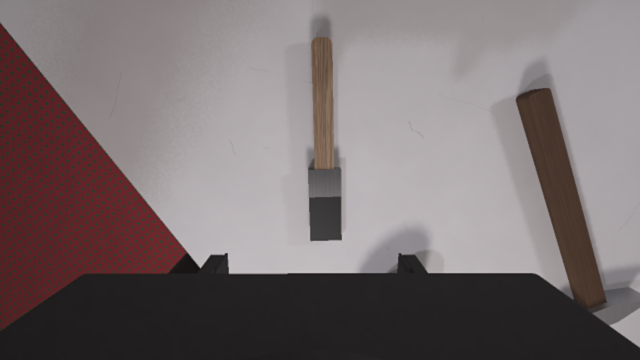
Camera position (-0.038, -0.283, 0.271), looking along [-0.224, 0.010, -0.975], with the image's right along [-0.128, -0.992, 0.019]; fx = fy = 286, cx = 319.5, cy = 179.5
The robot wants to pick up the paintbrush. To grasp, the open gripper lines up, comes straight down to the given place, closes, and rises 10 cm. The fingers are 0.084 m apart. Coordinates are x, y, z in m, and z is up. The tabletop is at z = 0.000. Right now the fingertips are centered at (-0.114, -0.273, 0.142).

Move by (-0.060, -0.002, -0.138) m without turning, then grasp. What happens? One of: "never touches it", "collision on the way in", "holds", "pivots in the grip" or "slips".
never touches it

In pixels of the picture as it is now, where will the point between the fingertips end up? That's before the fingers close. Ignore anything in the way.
(324, 251)
